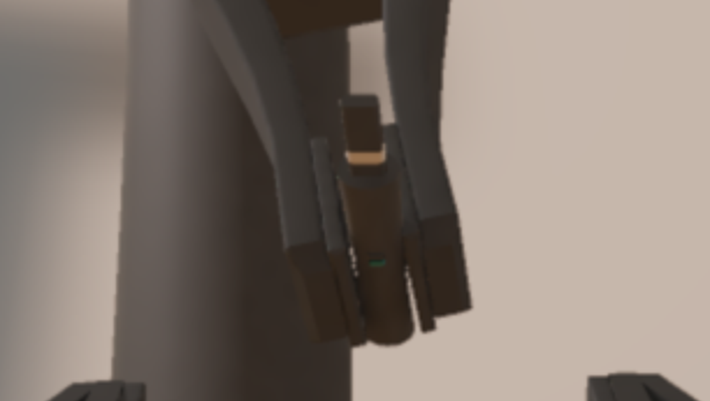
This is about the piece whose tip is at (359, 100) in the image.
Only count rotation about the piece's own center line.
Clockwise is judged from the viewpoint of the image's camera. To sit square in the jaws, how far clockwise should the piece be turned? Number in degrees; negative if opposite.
-11.4

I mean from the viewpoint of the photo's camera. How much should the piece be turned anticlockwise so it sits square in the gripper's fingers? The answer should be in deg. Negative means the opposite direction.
11.4

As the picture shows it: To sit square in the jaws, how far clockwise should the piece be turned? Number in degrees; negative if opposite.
-11.4

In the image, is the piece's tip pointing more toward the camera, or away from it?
toward

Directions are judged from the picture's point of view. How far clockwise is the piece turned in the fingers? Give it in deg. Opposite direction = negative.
11.4
